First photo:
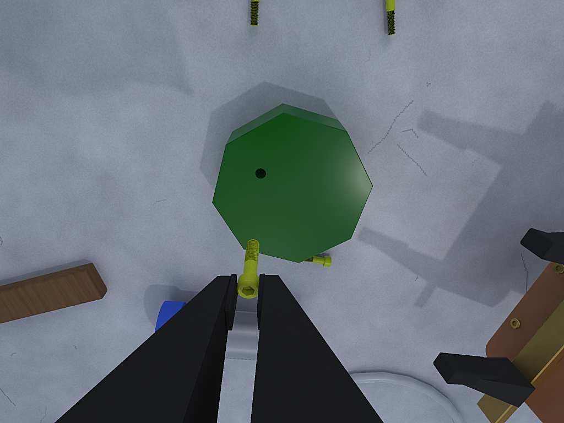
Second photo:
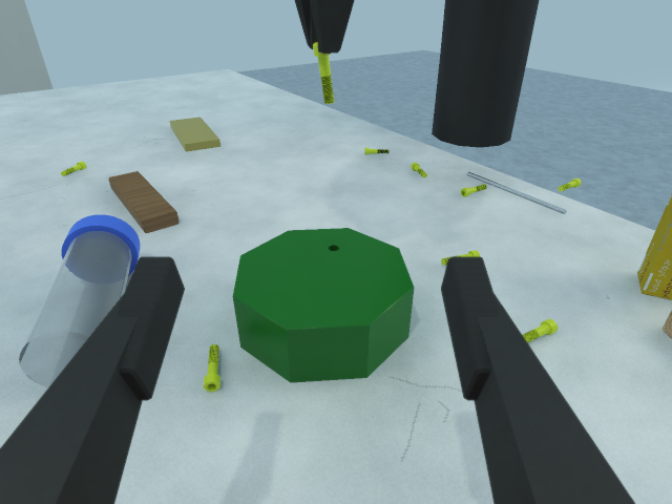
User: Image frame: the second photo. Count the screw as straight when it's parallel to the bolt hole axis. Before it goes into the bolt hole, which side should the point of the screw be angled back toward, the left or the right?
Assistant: It should be angled back toward the left.
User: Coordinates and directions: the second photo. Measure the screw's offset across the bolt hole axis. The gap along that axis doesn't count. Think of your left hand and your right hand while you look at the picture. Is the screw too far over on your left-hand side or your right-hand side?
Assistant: It's too far over on the left-hand side.
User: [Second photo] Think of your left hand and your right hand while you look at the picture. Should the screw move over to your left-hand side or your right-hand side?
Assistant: It should move over to the right-hand side.
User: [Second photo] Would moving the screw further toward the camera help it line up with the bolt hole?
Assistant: No
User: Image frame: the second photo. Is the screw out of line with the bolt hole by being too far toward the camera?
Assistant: Yes
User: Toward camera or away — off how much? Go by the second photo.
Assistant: 0.8 mm toward the camera.
